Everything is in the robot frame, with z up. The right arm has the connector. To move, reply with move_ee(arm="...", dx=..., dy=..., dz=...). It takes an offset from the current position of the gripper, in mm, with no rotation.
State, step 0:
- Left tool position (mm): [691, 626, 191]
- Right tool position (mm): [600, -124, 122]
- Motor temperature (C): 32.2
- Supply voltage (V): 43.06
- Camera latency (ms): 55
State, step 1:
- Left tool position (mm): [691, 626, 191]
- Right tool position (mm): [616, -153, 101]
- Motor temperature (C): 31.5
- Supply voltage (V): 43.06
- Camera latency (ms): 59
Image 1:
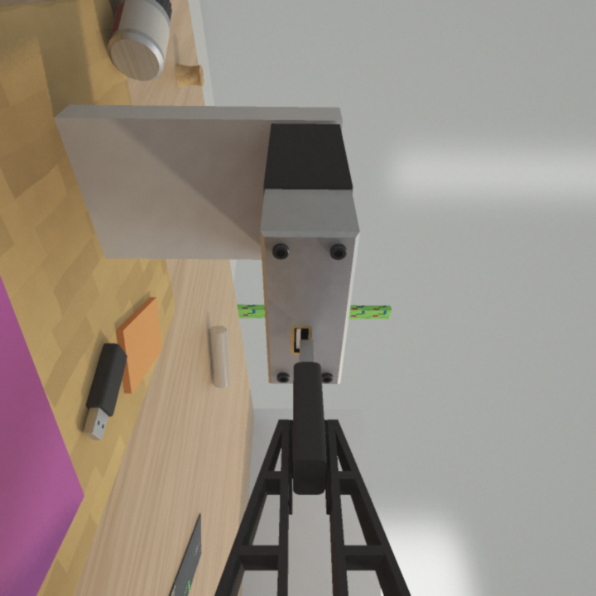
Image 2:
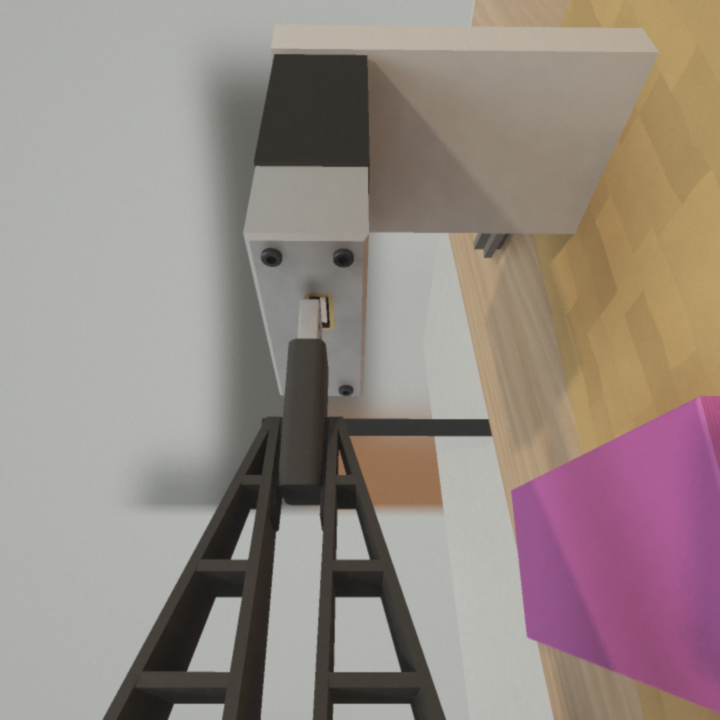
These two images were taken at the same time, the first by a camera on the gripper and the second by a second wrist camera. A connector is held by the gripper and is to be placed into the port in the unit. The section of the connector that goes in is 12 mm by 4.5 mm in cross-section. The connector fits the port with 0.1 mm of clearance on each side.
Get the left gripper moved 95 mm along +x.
move_ee(arm="left", dx=95, dy=0, dz=0)

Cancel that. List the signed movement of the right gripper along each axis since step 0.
[16, -29, -21]
